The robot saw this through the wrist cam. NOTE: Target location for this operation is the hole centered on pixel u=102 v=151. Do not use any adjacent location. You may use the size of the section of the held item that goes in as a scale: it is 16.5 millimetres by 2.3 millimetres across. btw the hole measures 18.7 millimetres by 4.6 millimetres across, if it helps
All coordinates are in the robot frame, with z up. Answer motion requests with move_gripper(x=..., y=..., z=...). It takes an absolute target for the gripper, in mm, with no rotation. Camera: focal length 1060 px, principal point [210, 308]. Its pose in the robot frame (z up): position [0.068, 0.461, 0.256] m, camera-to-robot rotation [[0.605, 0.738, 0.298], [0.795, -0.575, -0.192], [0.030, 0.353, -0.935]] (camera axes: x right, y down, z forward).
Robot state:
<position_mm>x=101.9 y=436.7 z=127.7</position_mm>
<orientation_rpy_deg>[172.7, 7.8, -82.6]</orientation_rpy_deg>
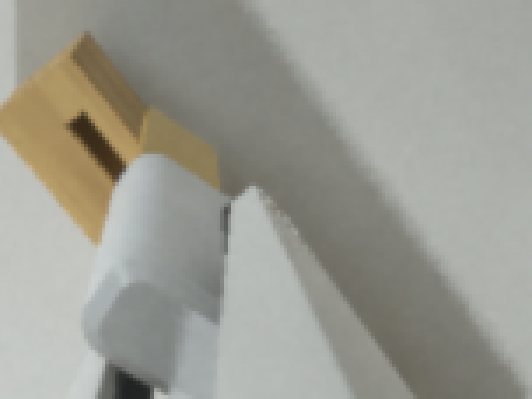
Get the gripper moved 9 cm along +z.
move_gripper(x=101.9, y=436.7, z=217.7)
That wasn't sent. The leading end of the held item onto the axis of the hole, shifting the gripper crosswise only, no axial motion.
move_gripper(x=95.9, y=419.6, z=127.7)
